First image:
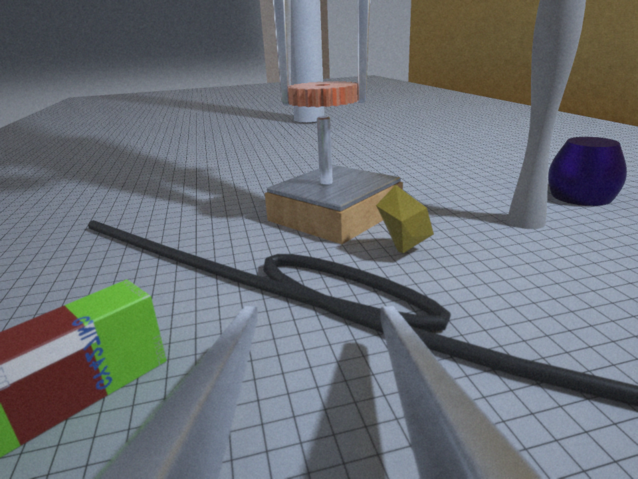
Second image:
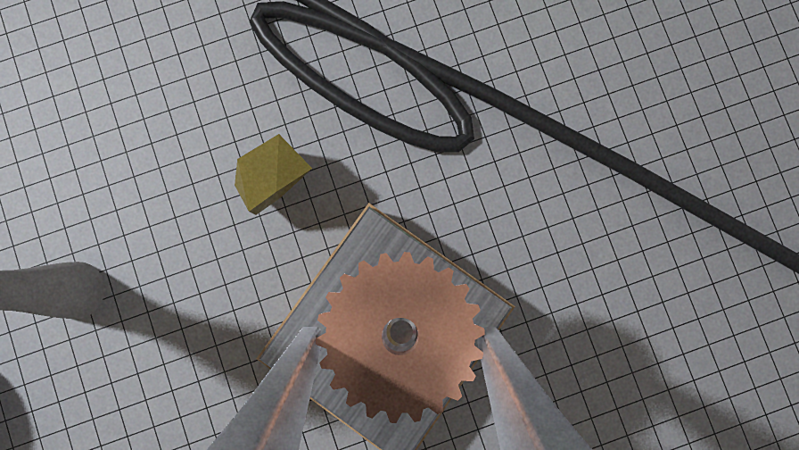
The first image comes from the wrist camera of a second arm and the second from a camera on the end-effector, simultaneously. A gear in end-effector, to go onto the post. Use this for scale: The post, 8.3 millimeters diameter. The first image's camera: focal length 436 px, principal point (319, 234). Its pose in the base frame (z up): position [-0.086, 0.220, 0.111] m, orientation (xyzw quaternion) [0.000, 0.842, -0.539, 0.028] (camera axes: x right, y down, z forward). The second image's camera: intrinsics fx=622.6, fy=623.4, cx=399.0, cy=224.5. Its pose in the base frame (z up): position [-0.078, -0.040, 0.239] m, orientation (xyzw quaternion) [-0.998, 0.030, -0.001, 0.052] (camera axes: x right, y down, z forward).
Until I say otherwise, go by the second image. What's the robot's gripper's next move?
It's lined up and straight, so push it straight on.
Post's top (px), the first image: (323, 116)
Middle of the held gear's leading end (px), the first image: (323, 101)
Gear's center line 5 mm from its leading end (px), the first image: (323, 93)
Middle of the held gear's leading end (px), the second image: (400, 333)
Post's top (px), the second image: (401, 332)
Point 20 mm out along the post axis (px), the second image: (401, 337)
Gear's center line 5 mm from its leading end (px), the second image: (400, 335)
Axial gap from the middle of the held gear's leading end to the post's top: 8.8 mm
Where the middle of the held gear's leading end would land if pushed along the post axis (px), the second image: (400, 331)
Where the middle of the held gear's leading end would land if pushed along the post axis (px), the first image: (323, 116)
